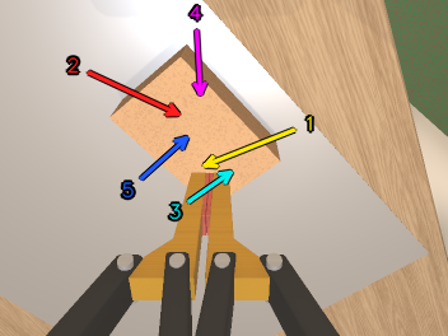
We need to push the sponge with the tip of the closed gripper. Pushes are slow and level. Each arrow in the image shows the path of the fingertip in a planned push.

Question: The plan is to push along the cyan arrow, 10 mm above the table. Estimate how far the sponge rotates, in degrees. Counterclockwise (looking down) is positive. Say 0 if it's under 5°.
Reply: 21
